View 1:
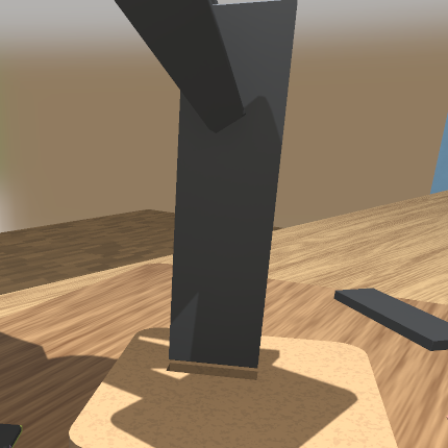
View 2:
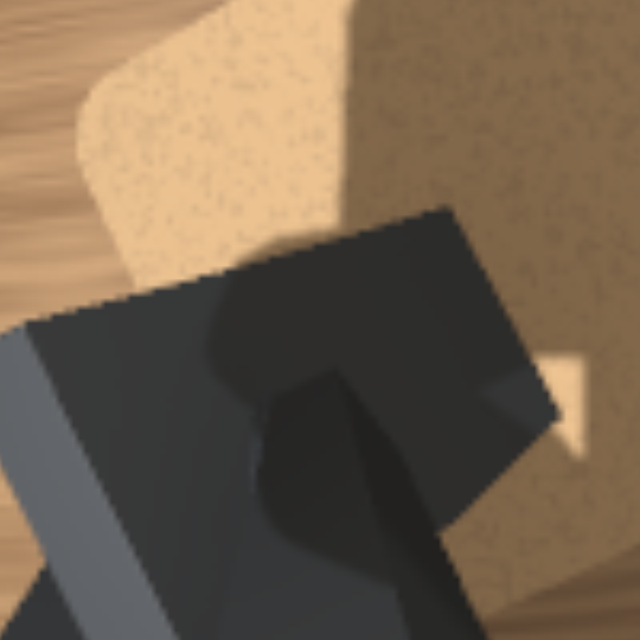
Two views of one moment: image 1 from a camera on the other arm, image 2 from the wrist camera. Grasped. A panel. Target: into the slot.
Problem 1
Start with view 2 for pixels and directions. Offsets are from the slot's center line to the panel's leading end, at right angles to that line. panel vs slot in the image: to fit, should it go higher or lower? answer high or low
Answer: low
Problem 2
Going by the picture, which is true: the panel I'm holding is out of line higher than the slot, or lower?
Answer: higher
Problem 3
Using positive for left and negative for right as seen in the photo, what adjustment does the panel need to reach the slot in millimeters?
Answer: +1.0 mm
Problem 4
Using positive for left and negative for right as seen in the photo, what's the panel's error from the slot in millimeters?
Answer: -1.0 mm
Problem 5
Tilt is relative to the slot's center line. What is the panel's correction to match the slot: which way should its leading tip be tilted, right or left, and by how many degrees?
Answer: Left, 3 degrees
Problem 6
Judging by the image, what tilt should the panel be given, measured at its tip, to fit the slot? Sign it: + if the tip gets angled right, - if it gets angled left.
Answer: -3°
